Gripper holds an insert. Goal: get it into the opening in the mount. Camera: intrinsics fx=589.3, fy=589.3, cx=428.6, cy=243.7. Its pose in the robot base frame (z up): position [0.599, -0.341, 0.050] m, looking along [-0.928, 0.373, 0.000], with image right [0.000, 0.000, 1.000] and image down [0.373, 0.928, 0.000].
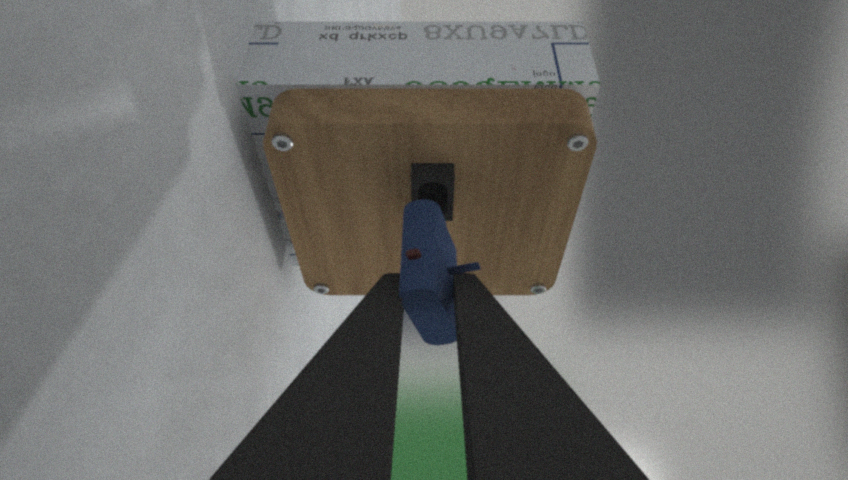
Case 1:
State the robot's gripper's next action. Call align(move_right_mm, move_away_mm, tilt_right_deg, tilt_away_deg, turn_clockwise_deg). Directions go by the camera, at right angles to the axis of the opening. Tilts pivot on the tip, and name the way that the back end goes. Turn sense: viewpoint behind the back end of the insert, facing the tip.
align(0.4, -2.8, 1, 3, 17)
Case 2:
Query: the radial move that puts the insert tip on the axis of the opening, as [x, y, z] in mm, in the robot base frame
[1.5, -2.4, 0.4]
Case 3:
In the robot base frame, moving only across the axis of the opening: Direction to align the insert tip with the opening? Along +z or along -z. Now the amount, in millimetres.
0 mm
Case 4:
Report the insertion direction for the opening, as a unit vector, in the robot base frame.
[-0.86, -0.51, 0.00]
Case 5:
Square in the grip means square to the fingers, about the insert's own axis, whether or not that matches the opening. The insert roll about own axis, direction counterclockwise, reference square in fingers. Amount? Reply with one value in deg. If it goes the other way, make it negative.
+17
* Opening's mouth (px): (432, 200)
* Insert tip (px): (431, 215)
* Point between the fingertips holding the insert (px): (429, 281)
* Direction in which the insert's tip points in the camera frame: [0.01, -0.76, 0.64]
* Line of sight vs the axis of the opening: 48 degrees
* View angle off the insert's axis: 47 degrees
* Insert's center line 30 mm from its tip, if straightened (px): (431, 310)
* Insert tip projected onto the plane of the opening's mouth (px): (431, 207)
